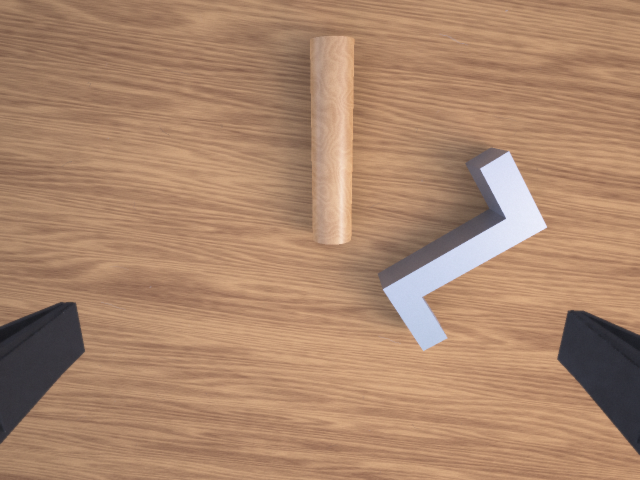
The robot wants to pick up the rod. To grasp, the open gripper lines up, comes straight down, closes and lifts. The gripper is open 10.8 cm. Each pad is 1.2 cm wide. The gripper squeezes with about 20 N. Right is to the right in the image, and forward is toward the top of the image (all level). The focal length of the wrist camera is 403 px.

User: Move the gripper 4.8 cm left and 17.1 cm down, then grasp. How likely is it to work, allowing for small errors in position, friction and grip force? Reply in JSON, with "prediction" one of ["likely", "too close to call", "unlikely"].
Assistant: {"prediction": "unlikely"}

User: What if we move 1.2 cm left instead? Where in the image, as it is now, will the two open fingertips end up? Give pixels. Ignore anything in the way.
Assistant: (29, 327) and (509, 334)

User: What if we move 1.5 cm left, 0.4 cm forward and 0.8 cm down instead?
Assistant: (34, 297) and (483, 304)

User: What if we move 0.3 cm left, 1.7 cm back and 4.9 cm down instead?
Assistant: (161, 299) and (466, 303)
